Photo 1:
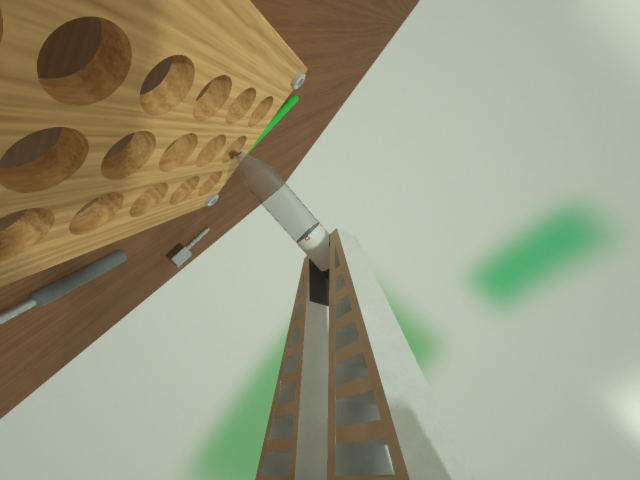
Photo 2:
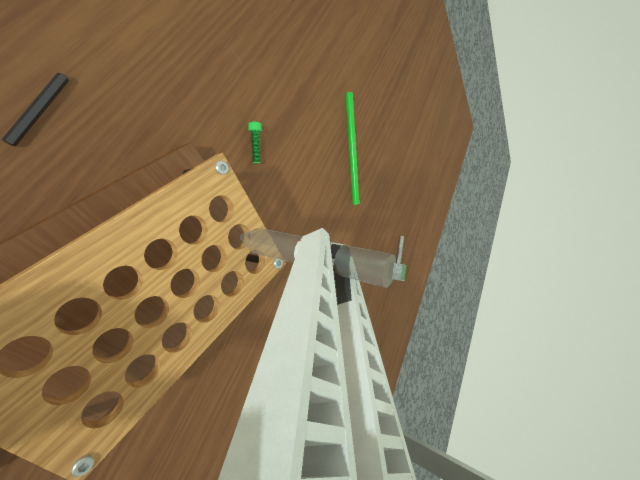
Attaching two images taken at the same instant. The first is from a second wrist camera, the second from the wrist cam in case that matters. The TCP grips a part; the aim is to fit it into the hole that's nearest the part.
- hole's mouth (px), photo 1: (234, 149)
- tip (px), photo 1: (239, 154)
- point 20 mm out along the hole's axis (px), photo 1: (273, 185)
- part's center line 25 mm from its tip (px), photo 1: (282, 203)
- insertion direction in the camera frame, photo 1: [-0.74, -0.66, -0.10]
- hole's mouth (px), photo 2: (239, 236)
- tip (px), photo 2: (242, 237)
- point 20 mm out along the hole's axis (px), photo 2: (263, 239)
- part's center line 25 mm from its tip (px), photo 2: (277, 245)
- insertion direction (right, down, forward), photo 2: [-0.75, -0.07, 0.66]
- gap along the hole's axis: 2 mm
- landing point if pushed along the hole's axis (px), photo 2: (239, 236)
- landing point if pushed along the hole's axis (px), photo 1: (234, 149)
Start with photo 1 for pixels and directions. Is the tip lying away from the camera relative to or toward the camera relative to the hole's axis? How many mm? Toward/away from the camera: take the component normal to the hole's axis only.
0 mm
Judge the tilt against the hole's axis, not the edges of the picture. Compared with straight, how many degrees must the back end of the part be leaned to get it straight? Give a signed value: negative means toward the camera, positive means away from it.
-4.9°
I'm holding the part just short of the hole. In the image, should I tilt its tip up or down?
Down
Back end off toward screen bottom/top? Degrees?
Toward screen bottom, 7.4°
